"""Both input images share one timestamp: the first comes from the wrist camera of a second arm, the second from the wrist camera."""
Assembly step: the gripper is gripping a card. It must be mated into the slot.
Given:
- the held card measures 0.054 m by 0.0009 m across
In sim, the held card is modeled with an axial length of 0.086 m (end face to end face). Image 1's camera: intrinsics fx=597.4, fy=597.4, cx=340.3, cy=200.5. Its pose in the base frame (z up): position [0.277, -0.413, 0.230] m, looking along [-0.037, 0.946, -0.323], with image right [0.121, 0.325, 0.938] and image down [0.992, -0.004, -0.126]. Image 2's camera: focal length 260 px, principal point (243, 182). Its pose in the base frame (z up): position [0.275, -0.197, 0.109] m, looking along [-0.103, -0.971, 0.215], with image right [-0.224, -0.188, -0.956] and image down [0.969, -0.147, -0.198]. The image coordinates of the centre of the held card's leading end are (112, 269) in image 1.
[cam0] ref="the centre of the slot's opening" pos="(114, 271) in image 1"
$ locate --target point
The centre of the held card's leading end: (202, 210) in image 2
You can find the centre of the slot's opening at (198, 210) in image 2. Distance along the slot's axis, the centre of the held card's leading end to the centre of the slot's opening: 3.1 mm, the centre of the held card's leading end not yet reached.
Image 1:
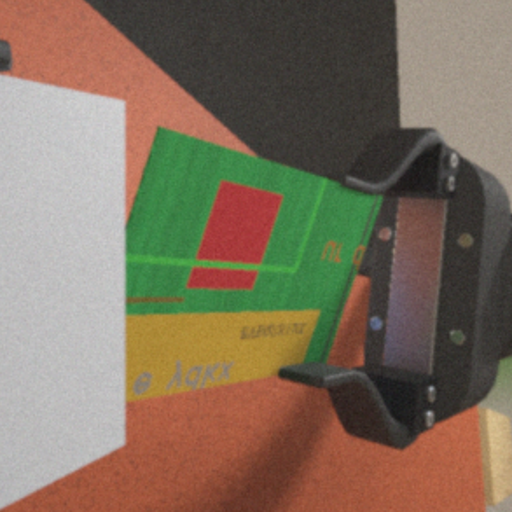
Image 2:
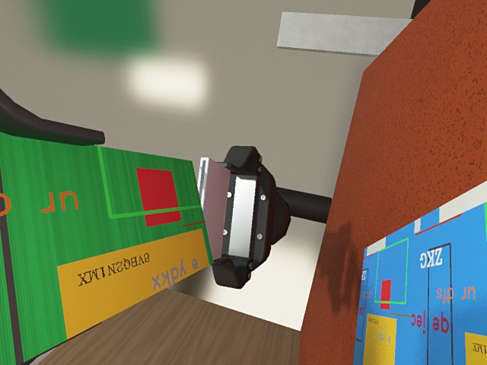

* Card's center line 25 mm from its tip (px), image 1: (210, 274)
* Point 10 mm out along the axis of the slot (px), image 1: (154, 266)
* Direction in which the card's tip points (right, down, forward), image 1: [-0.52, -0.14, -0.84]
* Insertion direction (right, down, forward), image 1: [-0.40, 0.00, -0.92]
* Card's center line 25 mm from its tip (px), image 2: (170, 215)
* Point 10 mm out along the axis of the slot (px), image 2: (189, 209)
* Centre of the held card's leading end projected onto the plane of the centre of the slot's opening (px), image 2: (204, 211)
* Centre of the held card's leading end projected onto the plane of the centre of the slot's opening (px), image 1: (98, 271)
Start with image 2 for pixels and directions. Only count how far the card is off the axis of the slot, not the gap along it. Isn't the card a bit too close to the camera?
Yes
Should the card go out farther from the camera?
Yes
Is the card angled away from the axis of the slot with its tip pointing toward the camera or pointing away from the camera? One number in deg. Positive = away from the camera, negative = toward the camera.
-8
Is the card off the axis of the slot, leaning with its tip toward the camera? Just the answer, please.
Yes
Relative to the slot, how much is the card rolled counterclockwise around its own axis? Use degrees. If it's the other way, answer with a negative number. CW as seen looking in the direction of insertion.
18
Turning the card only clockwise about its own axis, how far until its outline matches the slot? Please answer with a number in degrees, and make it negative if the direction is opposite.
18
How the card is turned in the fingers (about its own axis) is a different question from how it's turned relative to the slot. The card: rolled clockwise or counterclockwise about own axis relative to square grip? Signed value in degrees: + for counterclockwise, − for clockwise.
15
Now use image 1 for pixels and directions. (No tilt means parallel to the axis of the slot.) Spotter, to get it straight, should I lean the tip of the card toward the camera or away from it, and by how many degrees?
Toward the camera, 7°
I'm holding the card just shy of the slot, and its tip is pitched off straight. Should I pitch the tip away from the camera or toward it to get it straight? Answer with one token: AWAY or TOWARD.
TOWARD
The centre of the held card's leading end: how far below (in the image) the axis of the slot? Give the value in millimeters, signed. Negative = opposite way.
-0.4
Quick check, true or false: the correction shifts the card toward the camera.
True
